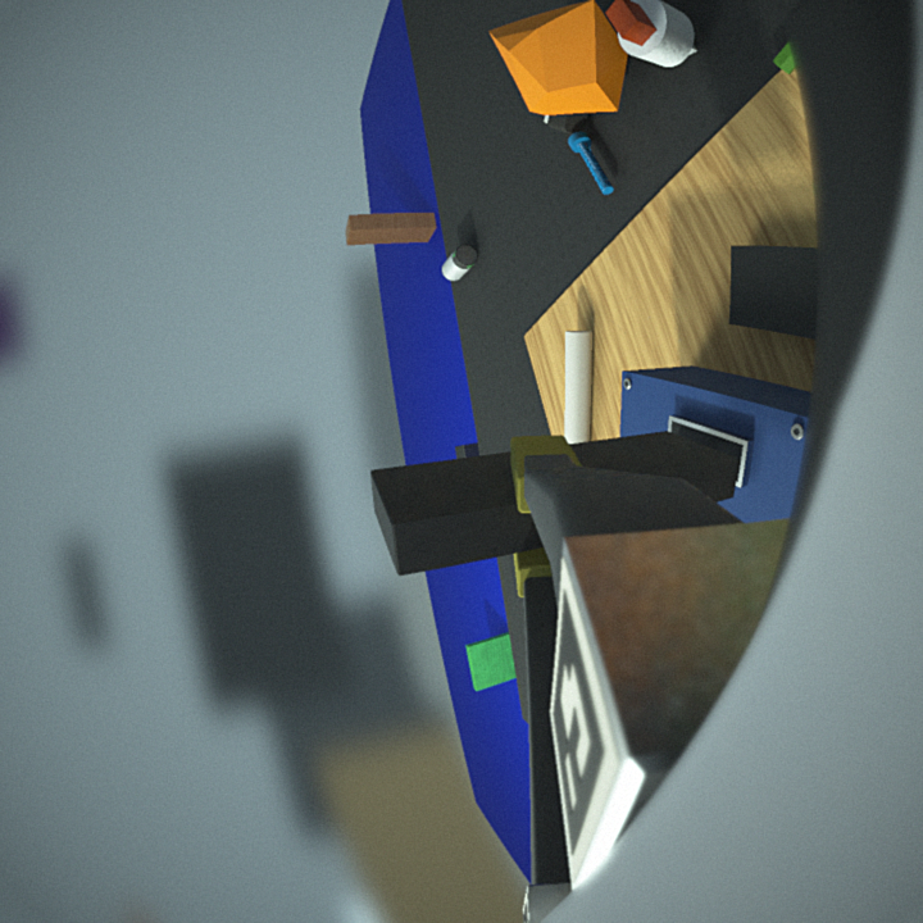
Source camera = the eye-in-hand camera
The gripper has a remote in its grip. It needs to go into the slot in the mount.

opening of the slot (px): [703, 449]
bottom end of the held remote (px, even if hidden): [699, 461]
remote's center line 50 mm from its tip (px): [591, 482]
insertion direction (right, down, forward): [0.93, -0.16, 0.34]
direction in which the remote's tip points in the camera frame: [0.94, -0.12, 0.31]

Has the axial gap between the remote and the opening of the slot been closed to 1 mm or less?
no
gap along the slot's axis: 14.2 mm
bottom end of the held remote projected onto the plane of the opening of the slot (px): [722, 455]

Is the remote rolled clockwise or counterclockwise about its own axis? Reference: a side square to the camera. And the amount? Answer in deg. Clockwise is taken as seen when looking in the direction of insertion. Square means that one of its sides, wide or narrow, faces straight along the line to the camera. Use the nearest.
clockwise, 26°

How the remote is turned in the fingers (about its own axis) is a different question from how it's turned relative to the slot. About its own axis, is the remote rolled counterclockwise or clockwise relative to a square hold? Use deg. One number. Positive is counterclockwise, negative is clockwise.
0

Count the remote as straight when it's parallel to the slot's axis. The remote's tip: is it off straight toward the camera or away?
Toward, by 2°.

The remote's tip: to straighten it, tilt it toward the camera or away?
Away, by 2°.

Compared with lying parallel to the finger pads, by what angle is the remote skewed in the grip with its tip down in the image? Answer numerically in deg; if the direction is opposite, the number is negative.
+1

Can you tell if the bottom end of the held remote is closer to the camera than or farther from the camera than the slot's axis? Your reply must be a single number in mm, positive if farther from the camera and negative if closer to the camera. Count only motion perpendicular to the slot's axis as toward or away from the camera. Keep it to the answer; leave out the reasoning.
-9.2

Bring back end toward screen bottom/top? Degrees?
Toward screen bottom, 3°
